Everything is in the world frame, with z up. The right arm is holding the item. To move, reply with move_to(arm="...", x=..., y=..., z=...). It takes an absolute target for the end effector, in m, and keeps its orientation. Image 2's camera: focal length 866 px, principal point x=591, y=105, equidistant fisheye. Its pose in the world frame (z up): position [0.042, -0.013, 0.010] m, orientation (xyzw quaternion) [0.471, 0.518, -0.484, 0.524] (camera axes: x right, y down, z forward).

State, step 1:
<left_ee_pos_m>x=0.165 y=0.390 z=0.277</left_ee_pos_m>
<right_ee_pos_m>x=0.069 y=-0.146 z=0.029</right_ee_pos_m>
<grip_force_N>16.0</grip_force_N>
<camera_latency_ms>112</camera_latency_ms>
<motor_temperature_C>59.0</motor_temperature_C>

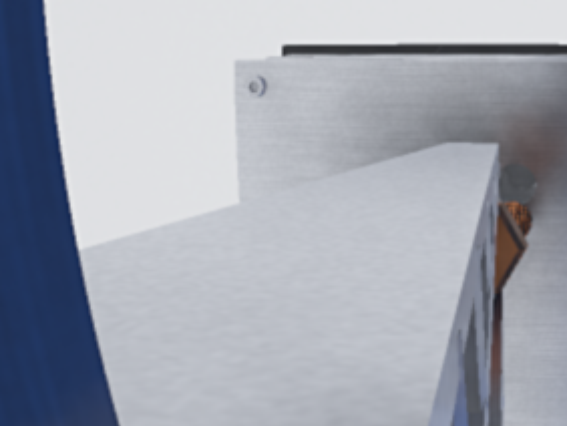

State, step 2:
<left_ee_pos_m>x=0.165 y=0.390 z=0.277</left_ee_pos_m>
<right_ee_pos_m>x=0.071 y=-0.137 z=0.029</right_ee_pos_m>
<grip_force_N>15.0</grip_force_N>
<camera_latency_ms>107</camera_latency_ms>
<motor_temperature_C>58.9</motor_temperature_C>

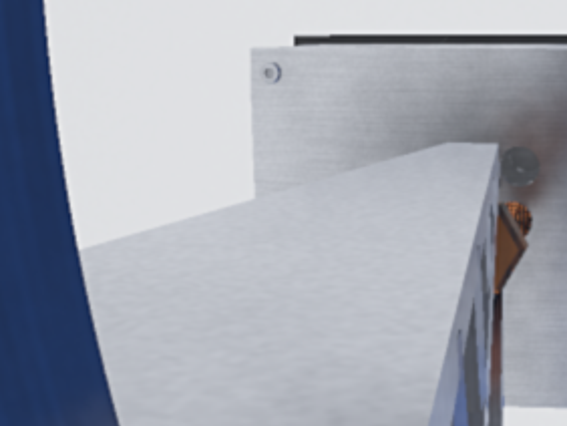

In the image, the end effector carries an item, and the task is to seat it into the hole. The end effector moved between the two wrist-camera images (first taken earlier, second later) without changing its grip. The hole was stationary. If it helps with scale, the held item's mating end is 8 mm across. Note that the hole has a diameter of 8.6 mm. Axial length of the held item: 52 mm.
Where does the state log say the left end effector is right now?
x=0.165 y=0.390 z=0.277
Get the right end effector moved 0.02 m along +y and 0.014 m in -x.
move_to(arm="right", x=0.057, y=-0.117, z=0.029)
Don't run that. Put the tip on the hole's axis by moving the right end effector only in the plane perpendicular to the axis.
move_to(arm="right", x=0.062, y=-0.137, z=0.029)
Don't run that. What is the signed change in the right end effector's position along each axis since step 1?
x=0.002 y=0.009 z=0.000
